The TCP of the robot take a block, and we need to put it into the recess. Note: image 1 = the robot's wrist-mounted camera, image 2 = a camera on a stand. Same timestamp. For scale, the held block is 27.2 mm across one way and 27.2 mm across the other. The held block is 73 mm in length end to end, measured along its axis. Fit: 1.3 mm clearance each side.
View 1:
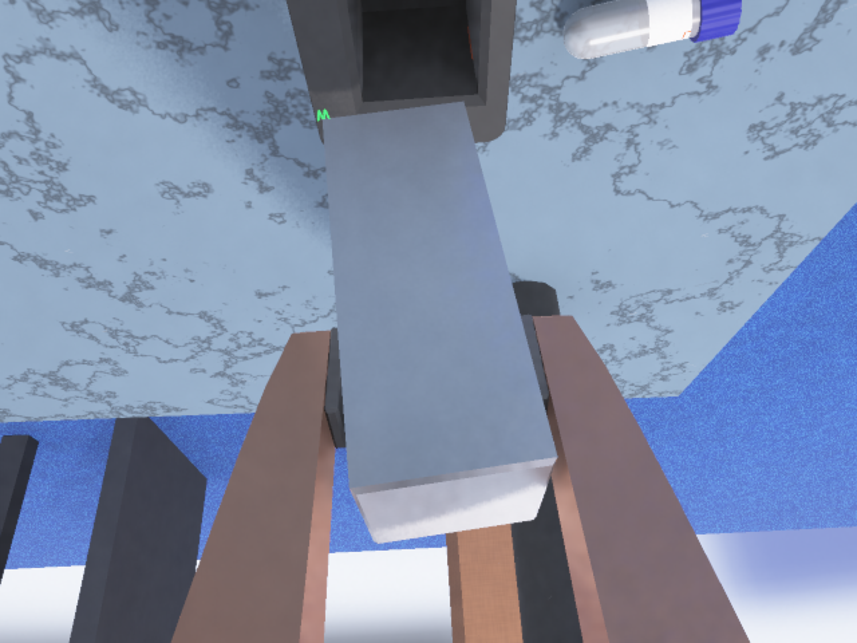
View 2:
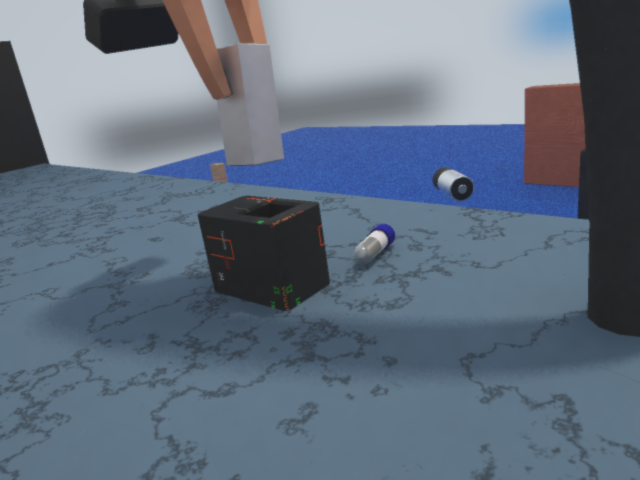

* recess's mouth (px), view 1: [417, 53]
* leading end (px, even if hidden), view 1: [398, 161]
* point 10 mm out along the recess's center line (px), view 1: [419, 81]
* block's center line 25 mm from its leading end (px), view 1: [413, 253]
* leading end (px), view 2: [255, 162]
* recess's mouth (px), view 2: [269, 208]
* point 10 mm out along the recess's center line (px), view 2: [266, 194]
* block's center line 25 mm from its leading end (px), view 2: [250, 124]
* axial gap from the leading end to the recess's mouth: 3.38 cm
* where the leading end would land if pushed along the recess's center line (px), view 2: [264, 210]
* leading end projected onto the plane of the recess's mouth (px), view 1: [394, 56]
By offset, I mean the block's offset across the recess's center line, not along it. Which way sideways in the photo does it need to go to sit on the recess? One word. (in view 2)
right
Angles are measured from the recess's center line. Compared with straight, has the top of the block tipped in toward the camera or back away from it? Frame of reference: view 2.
It has tipped 5 degrees back away from the camera.
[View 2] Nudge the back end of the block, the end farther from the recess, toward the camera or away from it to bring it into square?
Toward the camera
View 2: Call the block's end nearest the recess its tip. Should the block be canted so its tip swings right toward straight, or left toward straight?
Right
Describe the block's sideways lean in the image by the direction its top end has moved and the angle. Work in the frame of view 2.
Right, 2°
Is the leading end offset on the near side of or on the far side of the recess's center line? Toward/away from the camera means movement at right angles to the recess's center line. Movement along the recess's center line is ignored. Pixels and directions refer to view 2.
near side
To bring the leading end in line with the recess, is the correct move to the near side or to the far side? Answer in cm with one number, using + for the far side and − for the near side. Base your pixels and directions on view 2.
+0.41
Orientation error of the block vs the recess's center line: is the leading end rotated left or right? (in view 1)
left
